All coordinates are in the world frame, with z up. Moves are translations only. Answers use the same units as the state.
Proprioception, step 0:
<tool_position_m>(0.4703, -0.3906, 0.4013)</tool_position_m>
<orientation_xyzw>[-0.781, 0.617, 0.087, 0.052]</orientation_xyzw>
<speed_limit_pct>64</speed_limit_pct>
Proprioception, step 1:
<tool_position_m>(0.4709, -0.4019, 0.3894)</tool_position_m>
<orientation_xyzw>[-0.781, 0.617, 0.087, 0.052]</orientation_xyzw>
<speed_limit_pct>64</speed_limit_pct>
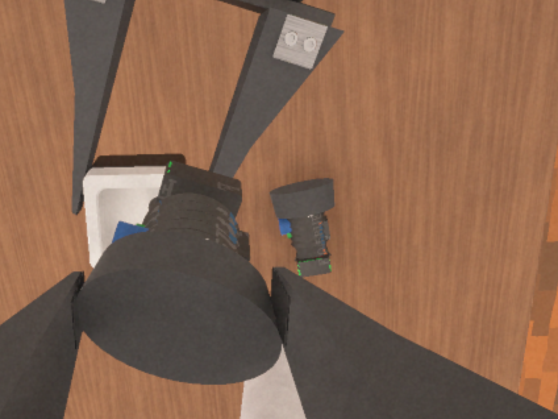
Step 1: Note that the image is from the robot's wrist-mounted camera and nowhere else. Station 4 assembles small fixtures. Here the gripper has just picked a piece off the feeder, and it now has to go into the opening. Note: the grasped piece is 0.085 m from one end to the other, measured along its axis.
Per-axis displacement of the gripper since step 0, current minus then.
(0.0006, -0.0113, -0.0119)

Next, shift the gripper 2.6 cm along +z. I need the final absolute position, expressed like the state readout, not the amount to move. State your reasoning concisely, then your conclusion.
Now at (0.4709, -0.4019, 0.3894)
Move by (0.0000, 0.0000, 0.0260)
x: 0.4709 + 0.0000 = 0.4709
y: -0.4019 + 0.0000 = -0.4019
z: 0.3894 + 0.0260 = 0.4154
Answer: (0.4709, -0.4019, 0.4154)

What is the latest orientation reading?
[-0.781, 0.617, 0.087, 0.052]
